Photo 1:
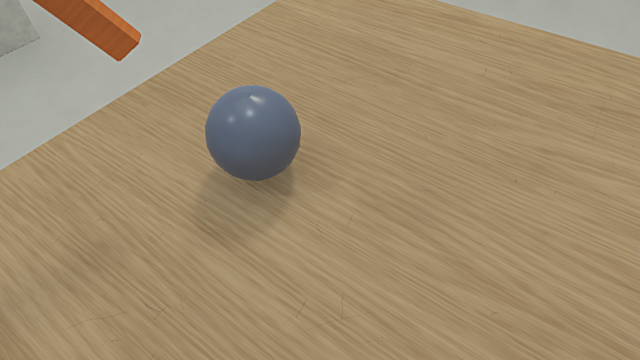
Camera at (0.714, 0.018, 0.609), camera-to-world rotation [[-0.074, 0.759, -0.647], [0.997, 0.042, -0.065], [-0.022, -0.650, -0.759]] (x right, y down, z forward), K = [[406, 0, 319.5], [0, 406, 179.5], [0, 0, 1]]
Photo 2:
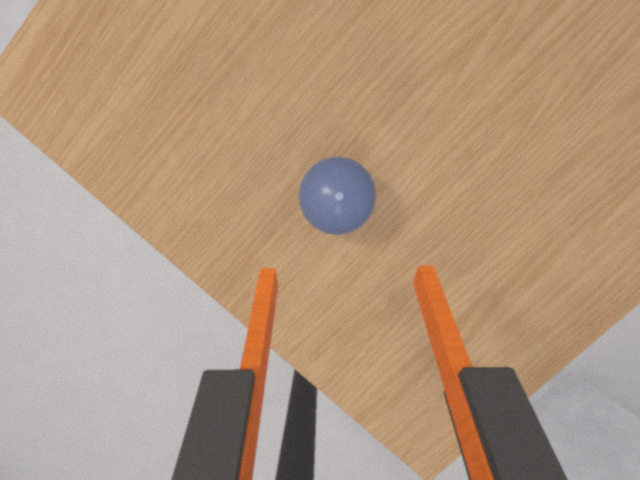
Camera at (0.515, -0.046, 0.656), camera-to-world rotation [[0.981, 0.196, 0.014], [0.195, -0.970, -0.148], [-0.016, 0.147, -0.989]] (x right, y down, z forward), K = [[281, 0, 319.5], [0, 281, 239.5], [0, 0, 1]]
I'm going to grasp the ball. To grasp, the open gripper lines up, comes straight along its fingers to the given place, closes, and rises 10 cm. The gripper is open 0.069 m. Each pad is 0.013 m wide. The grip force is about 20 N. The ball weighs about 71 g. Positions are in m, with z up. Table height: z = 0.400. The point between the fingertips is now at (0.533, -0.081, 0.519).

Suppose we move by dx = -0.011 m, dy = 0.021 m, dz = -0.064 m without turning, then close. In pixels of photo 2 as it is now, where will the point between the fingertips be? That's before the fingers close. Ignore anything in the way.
(330, 219)

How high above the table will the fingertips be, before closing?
0.054 m

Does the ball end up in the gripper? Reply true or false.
false
